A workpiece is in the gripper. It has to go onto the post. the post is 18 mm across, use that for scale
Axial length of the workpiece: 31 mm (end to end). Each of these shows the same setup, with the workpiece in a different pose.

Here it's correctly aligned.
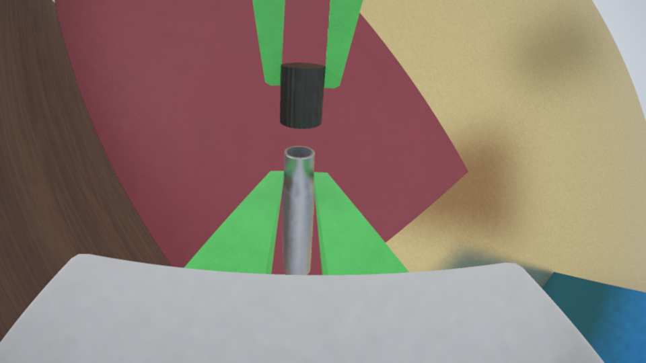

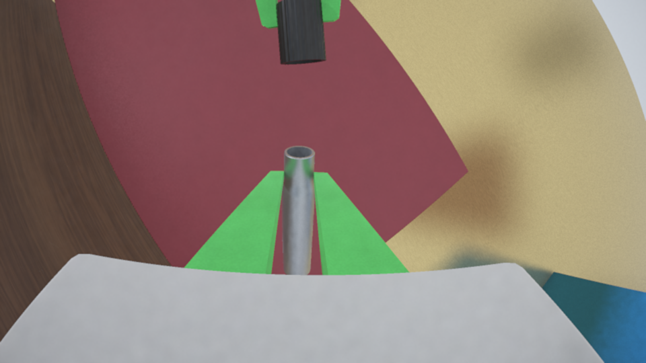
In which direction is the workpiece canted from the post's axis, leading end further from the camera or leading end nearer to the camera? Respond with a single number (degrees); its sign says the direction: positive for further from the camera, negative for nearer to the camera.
-12

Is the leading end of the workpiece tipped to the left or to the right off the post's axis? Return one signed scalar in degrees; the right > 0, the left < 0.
7

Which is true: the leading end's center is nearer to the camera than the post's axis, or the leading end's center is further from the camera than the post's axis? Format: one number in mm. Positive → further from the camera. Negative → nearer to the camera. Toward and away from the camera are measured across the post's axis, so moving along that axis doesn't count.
-3
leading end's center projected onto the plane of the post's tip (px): (299, 154)

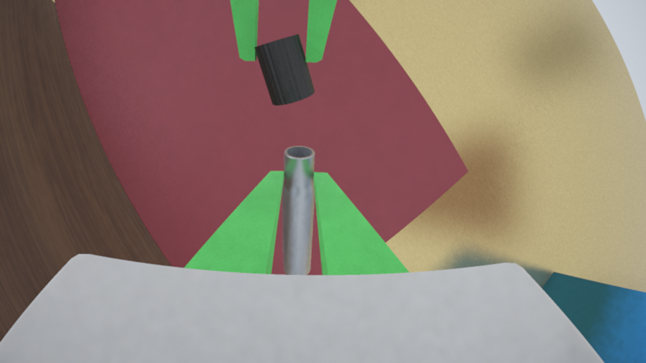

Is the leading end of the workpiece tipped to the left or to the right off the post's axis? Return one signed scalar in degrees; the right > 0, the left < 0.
18

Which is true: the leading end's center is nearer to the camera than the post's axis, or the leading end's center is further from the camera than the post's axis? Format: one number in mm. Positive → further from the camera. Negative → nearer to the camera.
-3
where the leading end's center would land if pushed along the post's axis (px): (291, 154)

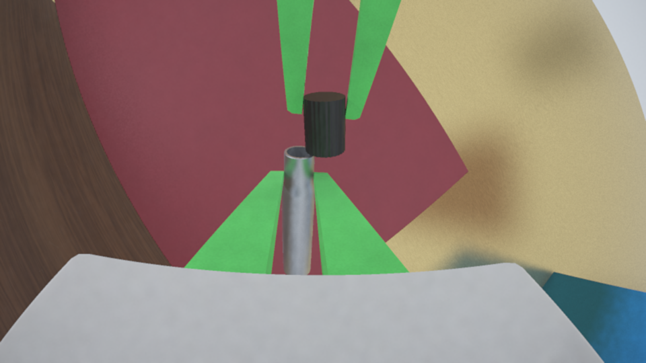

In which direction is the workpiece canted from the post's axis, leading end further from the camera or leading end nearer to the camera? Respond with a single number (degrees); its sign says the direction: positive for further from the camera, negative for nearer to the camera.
0

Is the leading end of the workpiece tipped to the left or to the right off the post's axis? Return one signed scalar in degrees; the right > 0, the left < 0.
5

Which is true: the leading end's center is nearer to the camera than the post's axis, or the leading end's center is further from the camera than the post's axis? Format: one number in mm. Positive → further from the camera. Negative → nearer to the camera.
1
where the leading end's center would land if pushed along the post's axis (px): (325, 152)

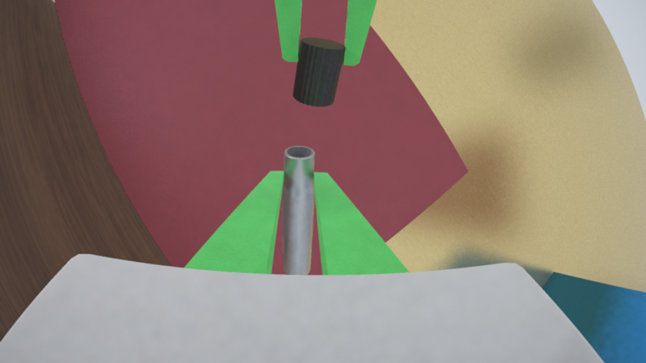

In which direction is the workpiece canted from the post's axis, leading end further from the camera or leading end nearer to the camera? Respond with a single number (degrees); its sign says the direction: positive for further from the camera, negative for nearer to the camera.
10

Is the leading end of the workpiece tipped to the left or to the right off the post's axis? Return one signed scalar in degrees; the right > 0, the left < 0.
-6

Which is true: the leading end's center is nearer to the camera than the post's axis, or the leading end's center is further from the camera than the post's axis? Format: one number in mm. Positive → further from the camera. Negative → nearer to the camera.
5
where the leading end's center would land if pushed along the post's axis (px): (310, 149)

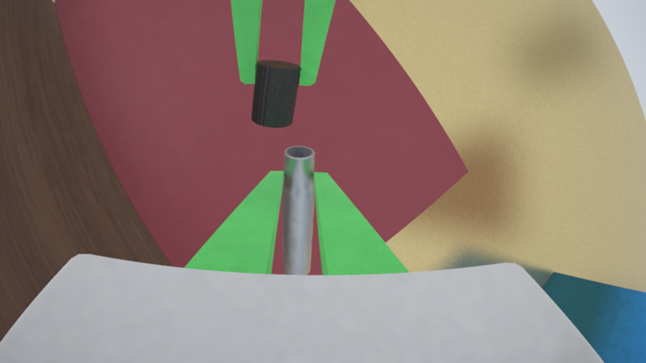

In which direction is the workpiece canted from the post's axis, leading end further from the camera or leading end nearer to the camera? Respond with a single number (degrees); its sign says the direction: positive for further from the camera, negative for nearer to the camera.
2

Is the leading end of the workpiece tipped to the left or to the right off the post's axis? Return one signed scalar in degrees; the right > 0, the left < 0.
-7
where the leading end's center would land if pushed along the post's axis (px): (272, 150)

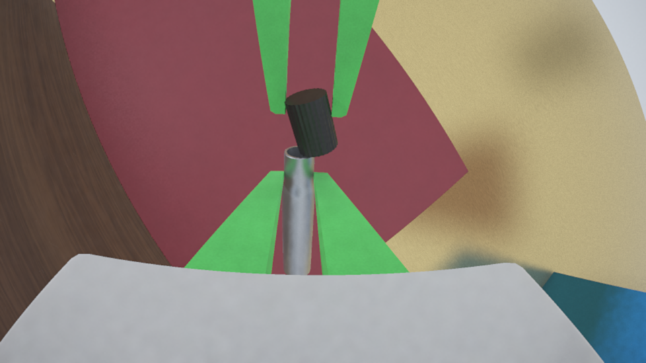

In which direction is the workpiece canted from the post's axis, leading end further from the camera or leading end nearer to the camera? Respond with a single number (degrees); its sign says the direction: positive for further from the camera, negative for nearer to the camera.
6

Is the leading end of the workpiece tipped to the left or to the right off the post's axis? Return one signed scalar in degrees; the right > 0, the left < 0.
16

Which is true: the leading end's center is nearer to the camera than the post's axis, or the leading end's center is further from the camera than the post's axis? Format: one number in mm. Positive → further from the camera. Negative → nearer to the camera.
1
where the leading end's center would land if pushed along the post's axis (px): (317, 151)

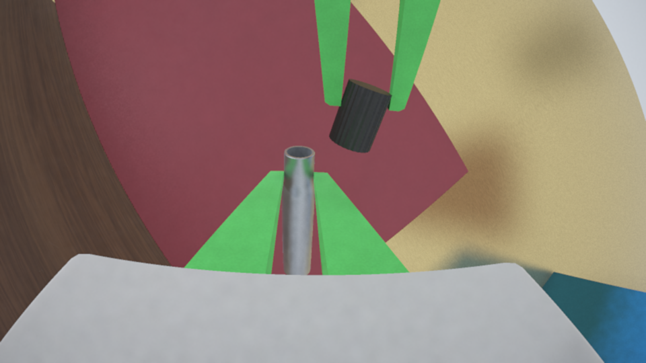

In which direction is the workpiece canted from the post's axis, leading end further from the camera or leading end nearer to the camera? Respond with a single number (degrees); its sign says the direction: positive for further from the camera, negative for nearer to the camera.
-2

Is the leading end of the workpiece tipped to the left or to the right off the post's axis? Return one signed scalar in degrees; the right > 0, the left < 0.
-14

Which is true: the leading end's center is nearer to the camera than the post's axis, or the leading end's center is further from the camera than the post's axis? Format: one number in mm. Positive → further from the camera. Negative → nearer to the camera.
-10
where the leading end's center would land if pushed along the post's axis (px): (347, 163)
